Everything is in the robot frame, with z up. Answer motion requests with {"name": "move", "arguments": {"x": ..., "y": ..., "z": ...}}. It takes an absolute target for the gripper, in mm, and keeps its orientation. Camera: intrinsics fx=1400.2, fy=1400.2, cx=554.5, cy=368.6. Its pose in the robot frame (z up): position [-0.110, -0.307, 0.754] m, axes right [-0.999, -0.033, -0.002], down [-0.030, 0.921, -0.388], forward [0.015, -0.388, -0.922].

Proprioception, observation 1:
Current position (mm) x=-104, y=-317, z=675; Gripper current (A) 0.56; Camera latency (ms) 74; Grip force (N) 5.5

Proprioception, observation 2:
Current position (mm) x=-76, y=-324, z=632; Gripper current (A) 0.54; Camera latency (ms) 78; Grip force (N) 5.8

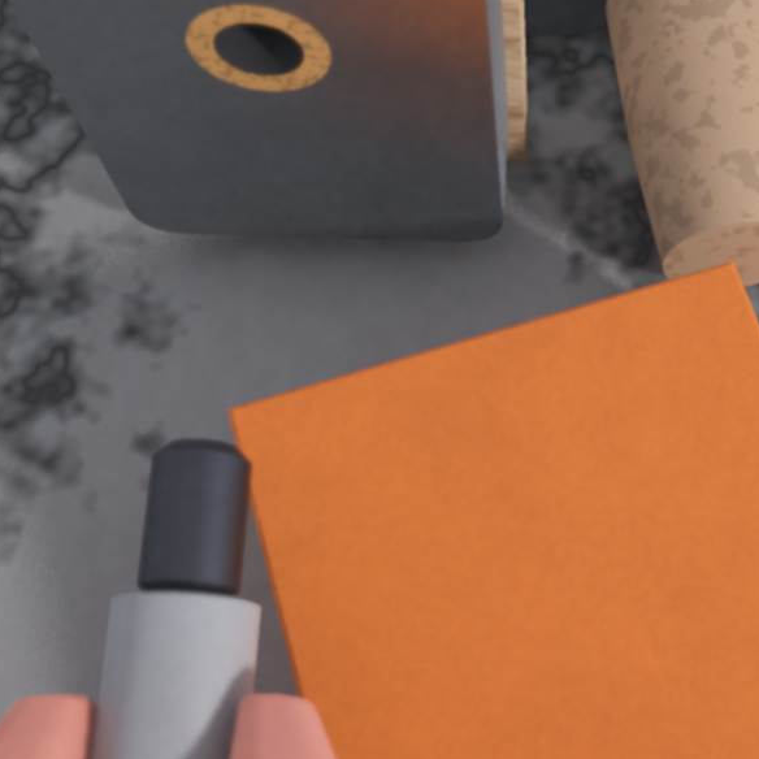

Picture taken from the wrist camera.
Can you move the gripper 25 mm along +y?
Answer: {"name": "move", "arguments": {"x": -76, "y": -299, "z": 632}}

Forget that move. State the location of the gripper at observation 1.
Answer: x=-104, y=-317, z=675
